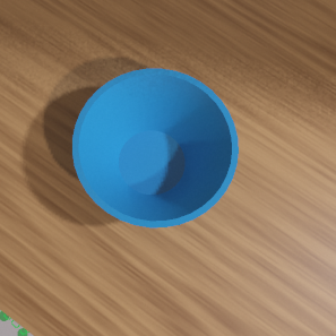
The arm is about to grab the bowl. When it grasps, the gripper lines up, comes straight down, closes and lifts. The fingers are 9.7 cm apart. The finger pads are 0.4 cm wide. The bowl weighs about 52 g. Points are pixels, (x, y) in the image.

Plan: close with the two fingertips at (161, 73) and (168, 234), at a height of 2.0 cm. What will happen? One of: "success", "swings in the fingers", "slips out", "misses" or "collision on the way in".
success
